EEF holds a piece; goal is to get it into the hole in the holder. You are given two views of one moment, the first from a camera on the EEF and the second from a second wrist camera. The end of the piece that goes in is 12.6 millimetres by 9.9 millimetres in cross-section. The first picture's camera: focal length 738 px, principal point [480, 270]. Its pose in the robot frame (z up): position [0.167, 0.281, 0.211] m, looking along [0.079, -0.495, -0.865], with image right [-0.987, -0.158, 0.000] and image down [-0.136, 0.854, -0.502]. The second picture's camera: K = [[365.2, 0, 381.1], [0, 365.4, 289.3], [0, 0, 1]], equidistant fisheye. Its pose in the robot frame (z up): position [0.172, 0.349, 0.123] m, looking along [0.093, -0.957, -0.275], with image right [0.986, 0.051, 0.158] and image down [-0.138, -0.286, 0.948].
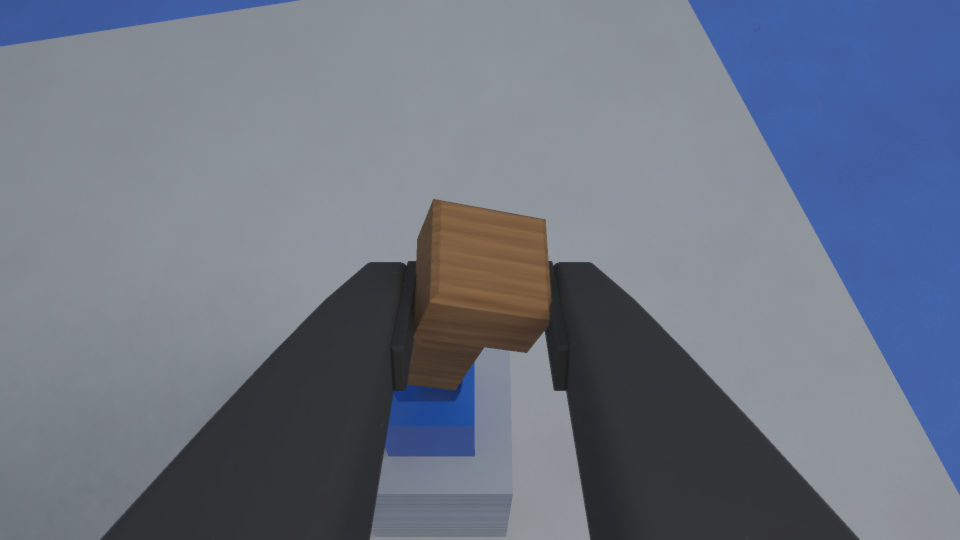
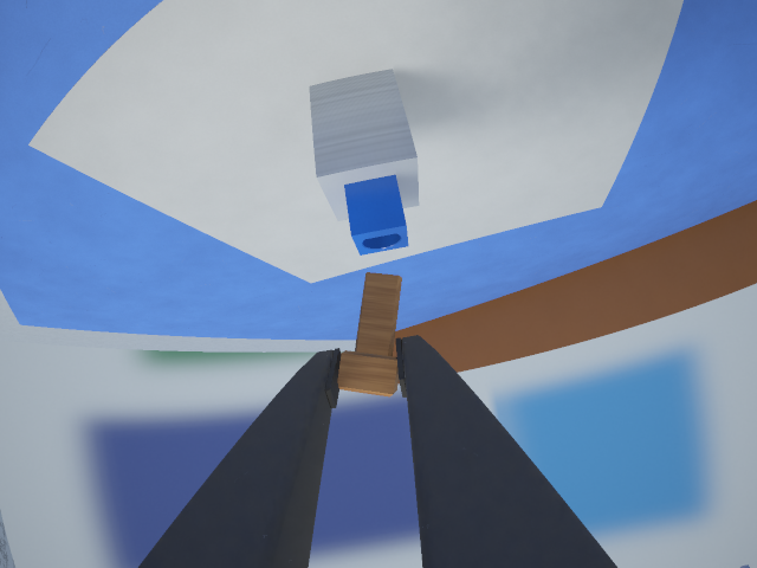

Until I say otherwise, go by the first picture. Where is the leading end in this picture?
[428, 369]
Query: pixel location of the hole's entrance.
[427, 380]
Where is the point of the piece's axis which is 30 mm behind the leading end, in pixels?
[475, 287]
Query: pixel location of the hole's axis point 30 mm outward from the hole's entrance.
[416, 314]
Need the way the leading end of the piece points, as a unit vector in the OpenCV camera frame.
[-0.29, 0.52, 0.80]
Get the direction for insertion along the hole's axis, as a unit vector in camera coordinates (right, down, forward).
[0.00, 0.50, 0.87]
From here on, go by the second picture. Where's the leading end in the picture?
[383, 276]
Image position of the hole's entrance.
[381, 241]
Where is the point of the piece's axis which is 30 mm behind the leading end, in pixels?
[372, 364]
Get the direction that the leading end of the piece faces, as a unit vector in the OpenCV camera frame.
[0.13, -0.97, 0.20]
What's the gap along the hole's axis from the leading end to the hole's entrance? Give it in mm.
14.4 mm
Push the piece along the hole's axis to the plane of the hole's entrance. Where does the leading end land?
[377, 238]
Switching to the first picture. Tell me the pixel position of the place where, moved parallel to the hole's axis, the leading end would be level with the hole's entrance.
[432, 396]
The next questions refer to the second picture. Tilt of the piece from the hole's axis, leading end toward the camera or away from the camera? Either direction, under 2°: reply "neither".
toward
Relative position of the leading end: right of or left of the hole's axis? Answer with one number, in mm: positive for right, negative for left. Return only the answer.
-1.3
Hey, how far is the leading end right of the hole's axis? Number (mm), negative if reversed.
-1.3
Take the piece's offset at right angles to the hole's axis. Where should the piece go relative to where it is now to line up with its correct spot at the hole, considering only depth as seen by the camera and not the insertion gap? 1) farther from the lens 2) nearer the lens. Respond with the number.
1
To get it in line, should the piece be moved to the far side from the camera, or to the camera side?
To the far side from the camera, 3.4 mm.
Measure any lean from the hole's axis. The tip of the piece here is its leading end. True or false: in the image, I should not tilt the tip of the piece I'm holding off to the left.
False
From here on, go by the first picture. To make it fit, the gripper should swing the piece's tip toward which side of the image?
Right
